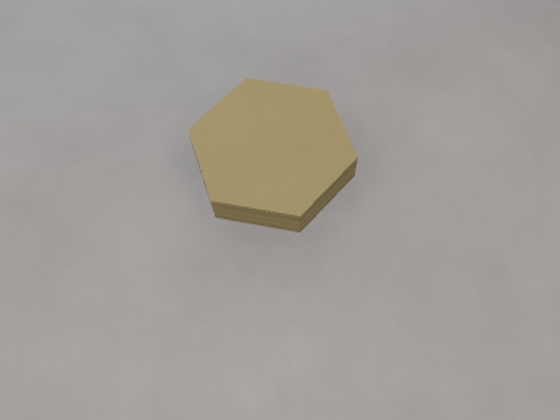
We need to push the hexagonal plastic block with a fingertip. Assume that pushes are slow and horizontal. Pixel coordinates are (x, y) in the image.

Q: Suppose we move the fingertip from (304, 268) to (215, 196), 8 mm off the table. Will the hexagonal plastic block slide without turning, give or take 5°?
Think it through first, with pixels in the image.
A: In the image, it goes mostly left.
The center of mass is at (272, 152).
The push's line passes below the center of mass.
Pushing left, below the center of mass, turns it clockwise.
Answer: No
